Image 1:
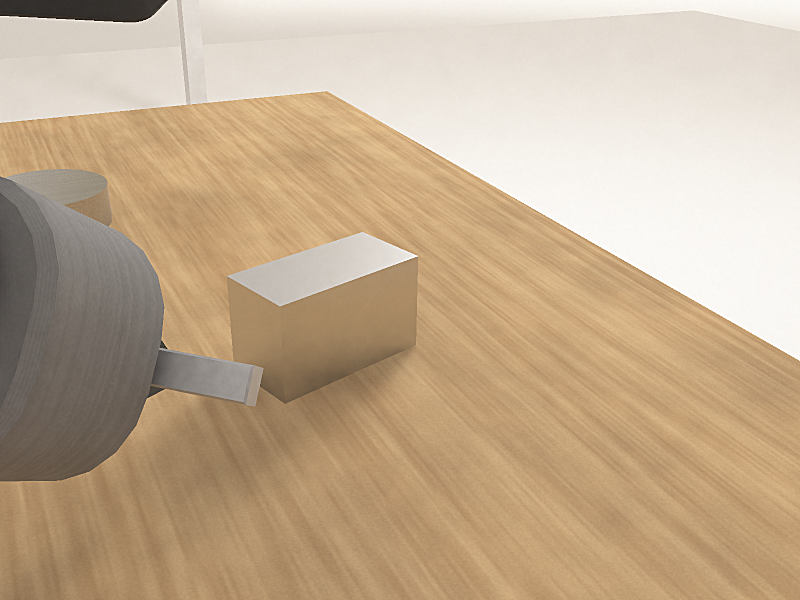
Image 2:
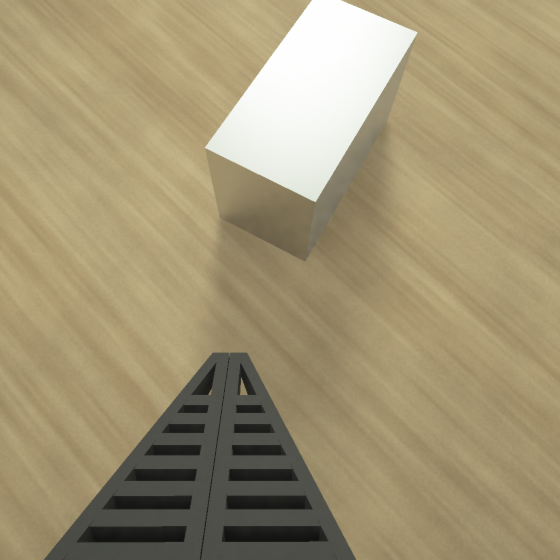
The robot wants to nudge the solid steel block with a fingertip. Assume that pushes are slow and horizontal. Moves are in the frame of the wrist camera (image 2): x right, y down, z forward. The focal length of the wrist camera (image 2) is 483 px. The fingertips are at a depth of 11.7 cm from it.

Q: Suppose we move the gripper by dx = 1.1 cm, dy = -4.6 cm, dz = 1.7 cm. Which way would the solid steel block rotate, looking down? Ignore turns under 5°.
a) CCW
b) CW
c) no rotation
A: c

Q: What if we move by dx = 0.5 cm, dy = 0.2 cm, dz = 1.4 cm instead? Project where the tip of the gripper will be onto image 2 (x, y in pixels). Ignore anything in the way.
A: (254, 357)

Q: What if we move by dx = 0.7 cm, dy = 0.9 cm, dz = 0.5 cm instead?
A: (261, 390)

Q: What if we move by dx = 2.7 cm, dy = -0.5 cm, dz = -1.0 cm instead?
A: (345, 341)

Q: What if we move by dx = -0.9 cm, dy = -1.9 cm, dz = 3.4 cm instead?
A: (212, 279)
